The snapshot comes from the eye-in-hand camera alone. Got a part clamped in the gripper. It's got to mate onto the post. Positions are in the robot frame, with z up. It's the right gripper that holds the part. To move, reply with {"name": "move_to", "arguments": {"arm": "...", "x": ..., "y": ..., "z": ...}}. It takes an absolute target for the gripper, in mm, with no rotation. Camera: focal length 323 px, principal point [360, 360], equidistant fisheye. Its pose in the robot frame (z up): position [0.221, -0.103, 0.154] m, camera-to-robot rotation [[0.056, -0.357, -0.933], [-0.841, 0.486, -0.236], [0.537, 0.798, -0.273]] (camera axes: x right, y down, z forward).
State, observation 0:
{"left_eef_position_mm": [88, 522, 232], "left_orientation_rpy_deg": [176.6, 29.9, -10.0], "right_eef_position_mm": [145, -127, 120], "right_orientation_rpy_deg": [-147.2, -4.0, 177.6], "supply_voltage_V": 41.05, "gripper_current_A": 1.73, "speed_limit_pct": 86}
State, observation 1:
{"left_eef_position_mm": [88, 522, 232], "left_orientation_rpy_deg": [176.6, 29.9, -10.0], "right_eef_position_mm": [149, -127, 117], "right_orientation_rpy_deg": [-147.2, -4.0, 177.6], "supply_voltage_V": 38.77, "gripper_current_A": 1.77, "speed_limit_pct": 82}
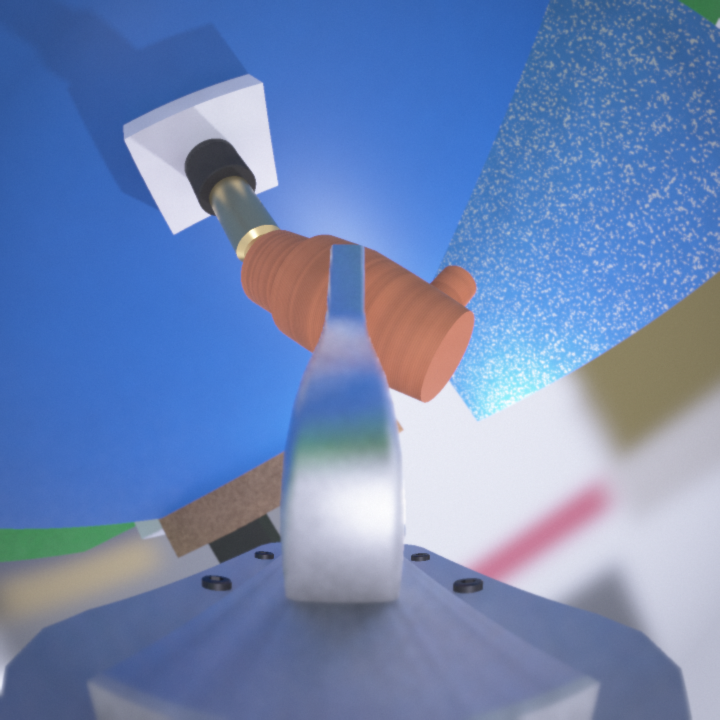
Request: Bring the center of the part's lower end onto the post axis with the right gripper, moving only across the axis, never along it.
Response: {"name": "move_to", "arguments": {"arm": "right", "x": 149, "y": -127, "z": 117}}
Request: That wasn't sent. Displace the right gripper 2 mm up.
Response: {"name": "move_to", "arguments": {"arm": "right", "x": 149, "y": -127, "z": 119}}
